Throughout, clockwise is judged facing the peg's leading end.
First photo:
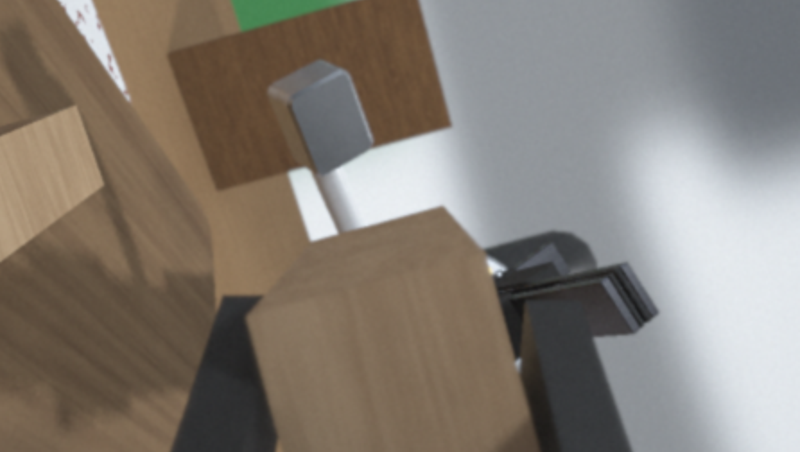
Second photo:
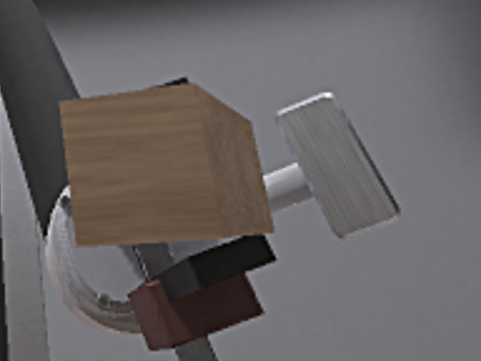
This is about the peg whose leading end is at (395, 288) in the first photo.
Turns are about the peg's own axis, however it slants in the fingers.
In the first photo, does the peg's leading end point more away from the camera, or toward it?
away
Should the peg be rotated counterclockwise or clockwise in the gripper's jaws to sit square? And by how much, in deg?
counterclockwise, 16°
